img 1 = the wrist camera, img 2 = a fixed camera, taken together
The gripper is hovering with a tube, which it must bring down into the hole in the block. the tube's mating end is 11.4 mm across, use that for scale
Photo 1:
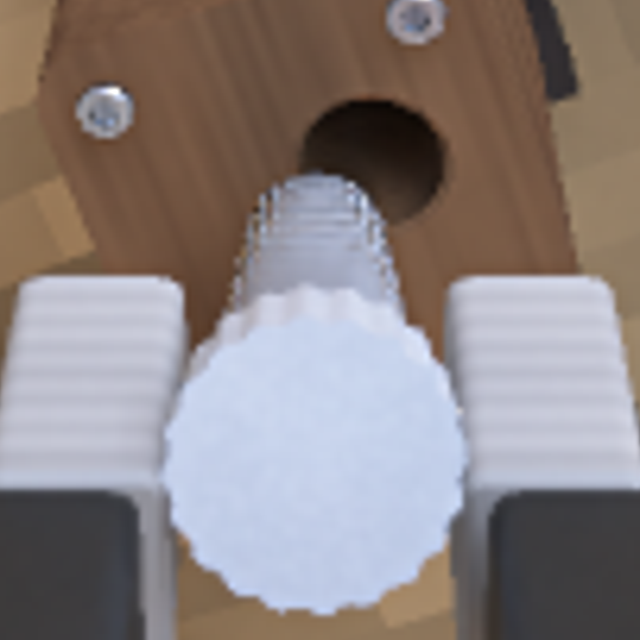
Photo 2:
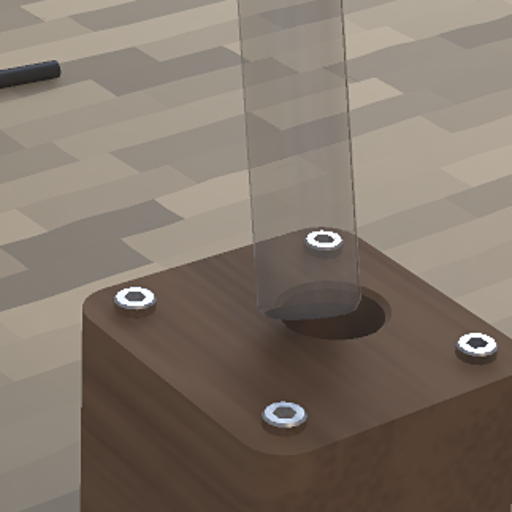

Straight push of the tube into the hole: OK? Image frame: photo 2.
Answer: No. Swing the tube's back end 7 degrees to the right and 20 degrees nearer to the camera, pivoting on its leading end. Move the tube 2.5 mm to the right and 6.3 mm further from the camera. Then guide it straight in.
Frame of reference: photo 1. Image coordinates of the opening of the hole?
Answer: (371, 168)
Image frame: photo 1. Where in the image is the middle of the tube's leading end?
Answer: (315, 241)
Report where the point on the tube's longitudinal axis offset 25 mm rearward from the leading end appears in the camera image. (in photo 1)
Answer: (315, 281)
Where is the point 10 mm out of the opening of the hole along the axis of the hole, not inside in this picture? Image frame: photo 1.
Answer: (373, 225)
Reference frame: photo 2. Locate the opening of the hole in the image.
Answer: (332, 309)
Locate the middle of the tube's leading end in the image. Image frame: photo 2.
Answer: (309, 311)
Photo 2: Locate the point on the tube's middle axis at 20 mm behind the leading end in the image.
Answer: (298, 130)
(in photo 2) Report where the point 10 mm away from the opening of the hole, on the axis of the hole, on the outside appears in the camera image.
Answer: (338, 231)
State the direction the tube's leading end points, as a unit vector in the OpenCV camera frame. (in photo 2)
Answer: [0.05, 0.99, 0.11]
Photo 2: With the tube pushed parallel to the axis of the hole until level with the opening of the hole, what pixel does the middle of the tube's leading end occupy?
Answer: (308, 336)
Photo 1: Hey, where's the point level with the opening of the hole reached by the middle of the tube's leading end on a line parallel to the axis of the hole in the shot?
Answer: (315, 223)
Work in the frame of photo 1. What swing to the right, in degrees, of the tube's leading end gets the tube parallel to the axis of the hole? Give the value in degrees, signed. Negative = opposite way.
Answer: 0
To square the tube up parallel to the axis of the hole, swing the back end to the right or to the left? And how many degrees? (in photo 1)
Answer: 0 degrees
